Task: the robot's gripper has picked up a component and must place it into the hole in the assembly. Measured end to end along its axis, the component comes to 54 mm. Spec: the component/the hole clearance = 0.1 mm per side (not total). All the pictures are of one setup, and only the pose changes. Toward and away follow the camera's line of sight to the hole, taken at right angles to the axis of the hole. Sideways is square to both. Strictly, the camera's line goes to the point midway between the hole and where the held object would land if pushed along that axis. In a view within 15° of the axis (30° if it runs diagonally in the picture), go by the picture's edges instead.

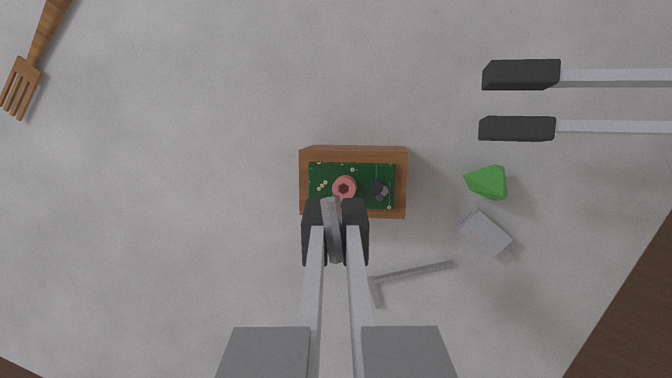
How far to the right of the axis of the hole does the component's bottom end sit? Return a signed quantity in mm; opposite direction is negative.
-2.3
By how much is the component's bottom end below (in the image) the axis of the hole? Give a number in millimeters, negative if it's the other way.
2.2
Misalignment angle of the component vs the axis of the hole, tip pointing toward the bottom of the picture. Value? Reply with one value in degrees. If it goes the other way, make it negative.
-7
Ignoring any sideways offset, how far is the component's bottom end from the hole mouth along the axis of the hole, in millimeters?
Can't tell exactly from nearly end-on: about 0 to 18 mm. A look from the side would help.

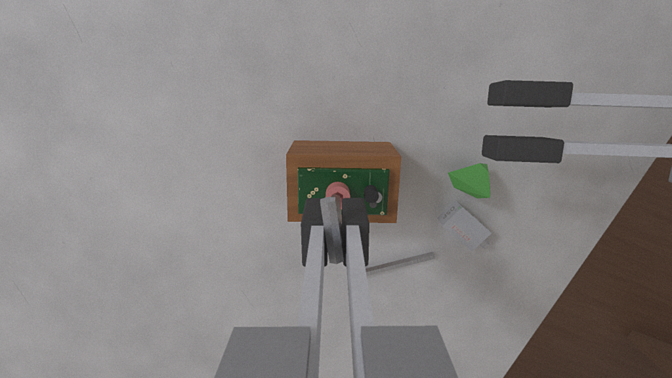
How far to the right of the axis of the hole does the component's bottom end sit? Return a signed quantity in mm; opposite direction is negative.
-1.2
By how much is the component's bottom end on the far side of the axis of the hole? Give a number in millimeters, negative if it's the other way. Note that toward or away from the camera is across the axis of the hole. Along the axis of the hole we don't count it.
-1.0
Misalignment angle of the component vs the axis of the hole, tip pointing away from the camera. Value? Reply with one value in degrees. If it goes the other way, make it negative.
0
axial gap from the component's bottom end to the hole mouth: 4.2 mm

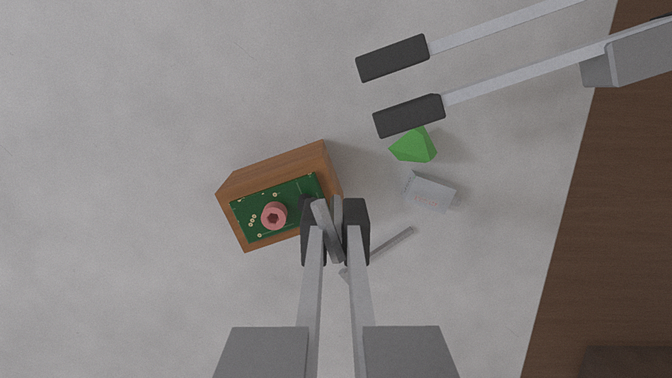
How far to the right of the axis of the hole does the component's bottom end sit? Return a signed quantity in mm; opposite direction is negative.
26.7
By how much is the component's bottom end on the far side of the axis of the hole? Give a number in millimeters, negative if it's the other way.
-14.1
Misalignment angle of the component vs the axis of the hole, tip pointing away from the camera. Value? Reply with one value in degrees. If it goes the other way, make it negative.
2
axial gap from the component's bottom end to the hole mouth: 0.7 mm

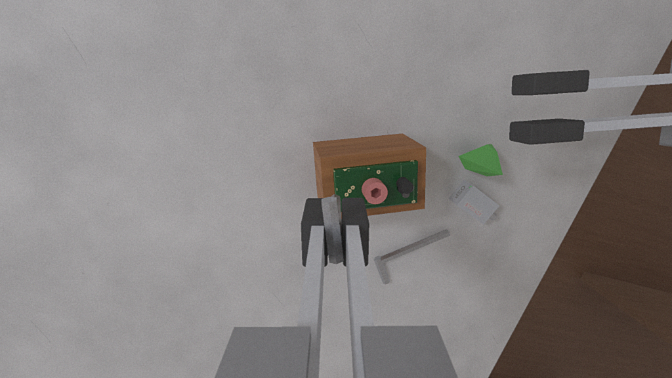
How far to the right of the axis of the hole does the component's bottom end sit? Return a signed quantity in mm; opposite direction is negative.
-17.9
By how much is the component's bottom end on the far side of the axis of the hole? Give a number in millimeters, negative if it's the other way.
-13.8
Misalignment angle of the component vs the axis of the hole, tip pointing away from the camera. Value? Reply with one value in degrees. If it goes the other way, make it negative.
6
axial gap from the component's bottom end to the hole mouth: 12.4 mm

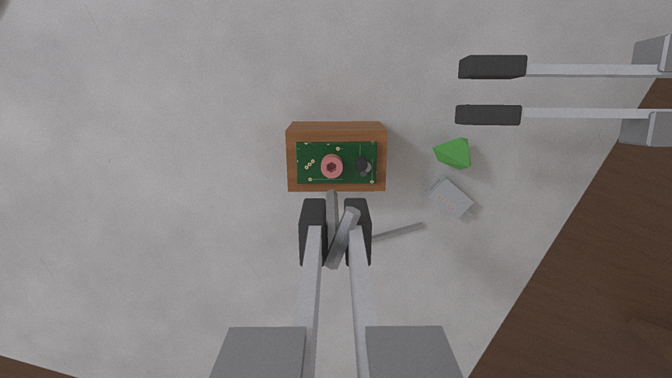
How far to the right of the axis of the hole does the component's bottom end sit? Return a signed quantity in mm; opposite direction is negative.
0.2
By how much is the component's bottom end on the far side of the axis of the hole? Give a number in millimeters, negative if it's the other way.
4.4
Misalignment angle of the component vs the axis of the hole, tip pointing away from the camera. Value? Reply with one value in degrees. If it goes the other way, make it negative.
-5
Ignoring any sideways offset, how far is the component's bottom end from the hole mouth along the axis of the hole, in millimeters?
Can't tell exactly from nearly end-on: about 15 to 35 mm. A look from the side would help.

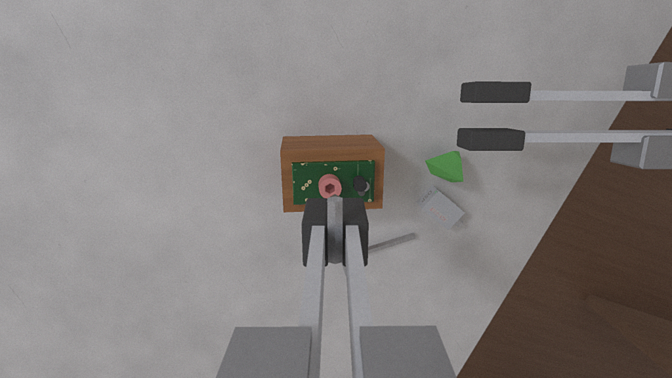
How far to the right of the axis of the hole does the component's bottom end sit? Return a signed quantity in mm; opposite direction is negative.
1.0
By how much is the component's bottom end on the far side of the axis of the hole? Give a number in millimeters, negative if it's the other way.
-3.0
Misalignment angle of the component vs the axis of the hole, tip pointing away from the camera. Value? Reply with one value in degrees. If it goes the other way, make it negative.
3
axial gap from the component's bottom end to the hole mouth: 22.6 mm

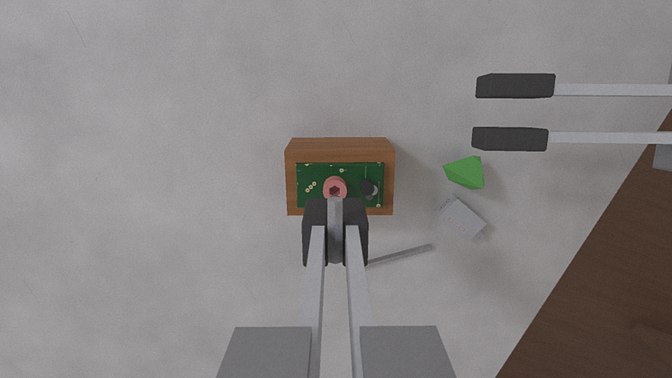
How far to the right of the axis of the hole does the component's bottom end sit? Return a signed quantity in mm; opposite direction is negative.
0.0
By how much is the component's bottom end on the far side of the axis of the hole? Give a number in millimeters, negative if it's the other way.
0.0
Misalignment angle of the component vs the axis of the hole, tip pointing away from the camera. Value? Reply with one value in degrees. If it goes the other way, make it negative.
0
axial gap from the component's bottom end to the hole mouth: 11.1 mm

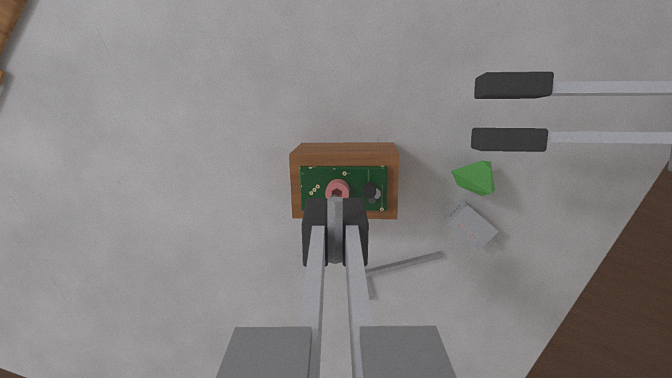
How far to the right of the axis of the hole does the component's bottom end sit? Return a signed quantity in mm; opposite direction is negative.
-0.3
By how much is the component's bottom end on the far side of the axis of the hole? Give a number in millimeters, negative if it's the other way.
-1.2
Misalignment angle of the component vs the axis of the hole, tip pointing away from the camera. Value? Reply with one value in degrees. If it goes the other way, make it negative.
-1
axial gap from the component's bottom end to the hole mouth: 12.2 mm
